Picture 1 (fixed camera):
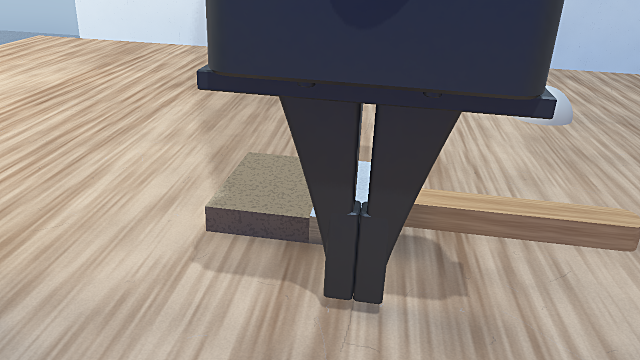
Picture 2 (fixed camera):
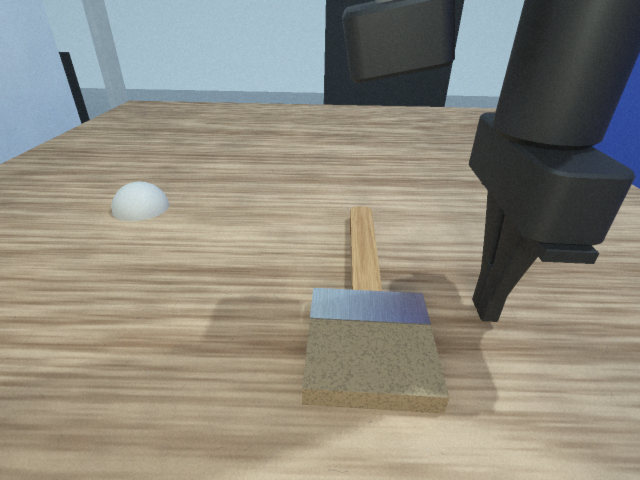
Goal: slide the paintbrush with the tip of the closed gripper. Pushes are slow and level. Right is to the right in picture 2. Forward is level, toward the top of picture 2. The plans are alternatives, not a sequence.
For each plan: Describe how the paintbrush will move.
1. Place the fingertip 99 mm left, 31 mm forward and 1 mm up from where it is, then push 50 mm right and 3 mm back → It slides, and turns clockwise by about 25° (seen from above).
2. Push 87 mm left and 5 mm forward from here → It slides along with almost no turn.
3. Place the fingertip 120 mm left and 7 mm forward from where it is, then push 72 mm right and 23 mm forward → It slides, and turns clockwise by about 30° (seen from above).
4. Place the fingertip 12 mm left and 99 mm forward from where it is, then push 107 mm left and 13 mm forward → It slides, and turns counterclockwise by about 30° (seen from above).
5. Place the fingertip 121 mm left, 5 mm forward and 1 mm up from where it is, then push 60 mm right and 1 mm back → It slides along with almost no turn.
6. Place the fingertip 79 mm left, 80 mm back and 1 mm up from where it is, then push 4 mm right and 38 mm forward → It slides along with almost no turn.
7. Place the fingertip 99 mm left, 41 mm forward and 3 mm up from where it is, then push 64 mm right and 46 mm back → It slides, and turns clockwise by about 30° (seen from above).
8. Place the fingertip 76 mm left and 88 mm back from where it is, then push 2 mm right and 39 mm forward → It slides along with almost no turn.
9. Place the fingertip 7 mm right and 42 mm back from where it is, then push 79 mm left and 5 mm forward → It slides, and turns clockwise by about 15° (seen from above).
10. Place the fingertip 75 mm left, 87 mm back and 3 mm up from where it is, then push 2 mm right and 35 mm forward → It slides along with almost no turn.
